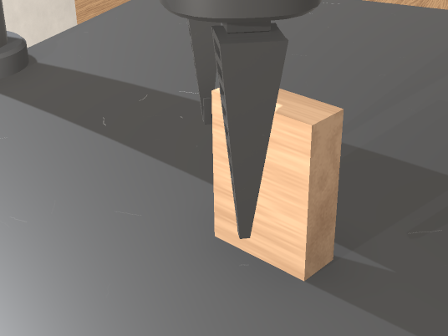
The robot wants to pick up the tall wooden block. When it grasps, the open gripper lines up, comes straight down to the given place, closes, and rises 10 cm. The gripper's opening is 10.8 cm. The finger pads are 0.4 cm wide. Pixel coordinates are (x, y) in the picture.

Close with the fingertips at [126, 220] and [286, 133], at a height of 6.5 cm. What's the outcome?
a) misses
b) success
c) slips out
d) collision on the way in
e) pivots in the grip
d
